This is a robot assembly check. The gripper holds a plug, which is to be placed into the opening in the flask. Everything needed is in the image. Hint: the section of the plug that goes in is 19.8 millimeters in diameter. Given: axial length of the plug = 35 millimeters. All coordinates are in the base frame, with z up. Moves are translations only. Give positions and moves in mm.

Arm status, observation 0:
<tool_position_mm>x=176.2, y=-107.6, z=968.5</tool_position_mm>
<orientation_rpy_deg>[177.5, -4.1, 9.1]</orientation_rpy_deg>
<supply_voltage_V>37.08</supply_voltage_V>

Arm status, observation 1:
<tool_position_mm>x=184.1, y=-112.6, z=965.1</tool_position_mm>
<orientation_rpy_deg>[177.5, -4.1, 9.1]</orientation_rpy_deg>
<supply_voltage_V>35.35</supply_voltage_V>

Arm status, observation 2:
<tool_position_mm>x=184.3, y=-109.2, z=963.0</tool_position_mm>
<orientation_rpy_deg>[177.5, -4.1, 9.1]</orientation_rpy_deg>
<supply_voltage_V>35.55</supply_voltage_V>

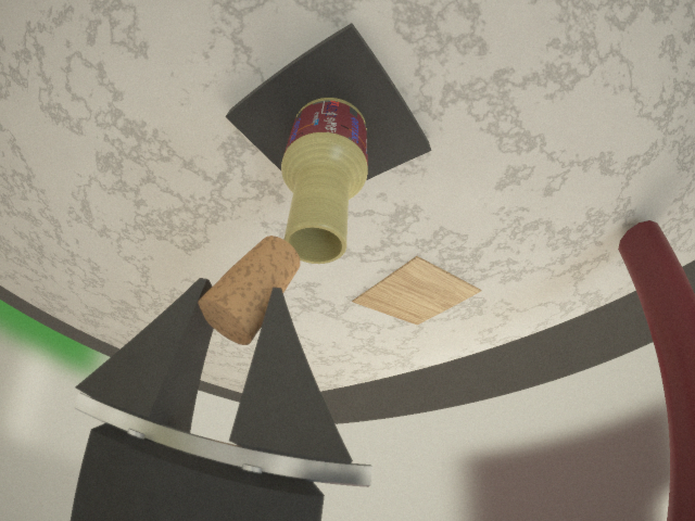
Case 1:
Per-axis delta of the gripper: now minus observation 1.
x=0.2, y=3.4, z=-2.1
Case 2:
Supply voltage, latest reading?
35.55 V
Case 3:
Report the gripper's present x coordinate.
184.3
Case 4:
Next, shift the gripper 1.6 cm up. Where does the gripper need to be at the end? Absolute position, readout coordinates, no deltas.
x=184.3, y=-109.2, z=979.0
